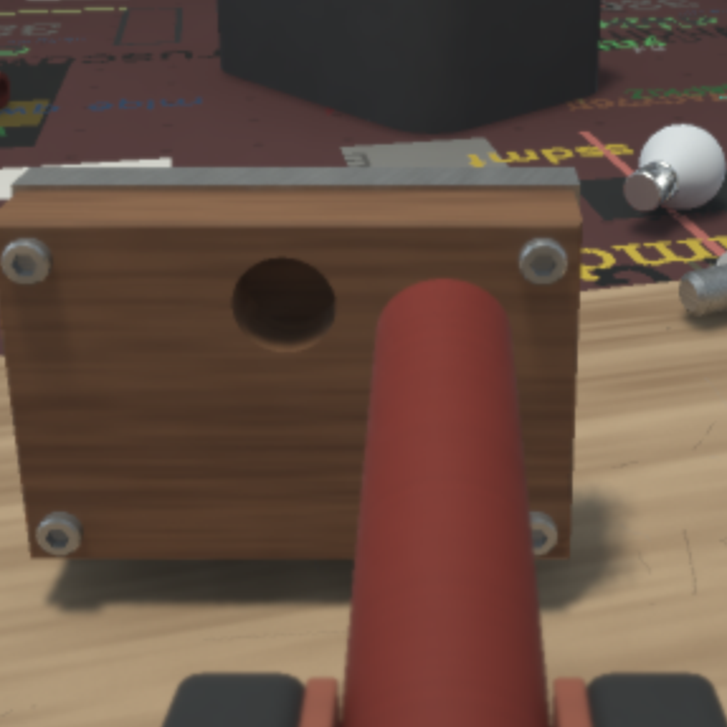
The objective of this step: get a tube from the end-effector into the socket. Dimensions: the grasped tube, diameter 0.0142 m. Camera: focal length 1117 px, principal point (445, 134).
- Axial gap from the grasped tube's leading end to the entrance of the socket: 37.3 mm
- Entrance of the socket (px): (284, 305)
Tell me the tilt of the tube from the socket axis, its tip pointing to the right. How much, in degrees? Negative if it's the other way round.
-1
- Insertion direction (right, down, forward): [0.00, -0.30, 0.96]
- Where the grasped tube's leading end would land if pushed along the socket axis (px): (444, 208)
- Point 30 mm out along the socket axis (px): (247, 421)
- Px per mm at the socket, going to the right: 7.2
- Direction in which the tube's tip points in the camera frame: [0.00, -0.41, 0.91]
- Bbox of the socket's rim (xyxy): [232, 257, 335, 351]
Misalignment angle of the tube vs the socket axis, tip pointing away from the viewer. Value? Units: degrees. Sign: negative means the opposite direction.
-7
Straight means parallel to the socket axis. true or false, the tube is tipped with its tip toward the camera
true
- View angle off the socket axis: 27°
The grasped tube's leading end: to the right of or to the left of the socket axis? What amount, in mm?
19.4 mm right
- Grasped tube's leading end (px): (443, 337)
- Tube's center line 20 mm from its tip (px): (444, 467)
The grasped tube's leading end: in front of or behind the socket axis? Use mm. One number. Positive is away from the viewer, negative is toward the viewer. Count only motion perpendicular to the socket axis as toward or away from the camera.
-18.4
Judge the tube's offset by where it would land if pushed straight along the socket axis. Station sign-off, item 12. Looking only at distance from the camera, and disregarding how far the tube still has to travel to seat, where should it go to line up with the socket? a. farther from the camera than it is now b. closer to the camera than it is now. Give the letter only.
a
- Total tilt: 7°
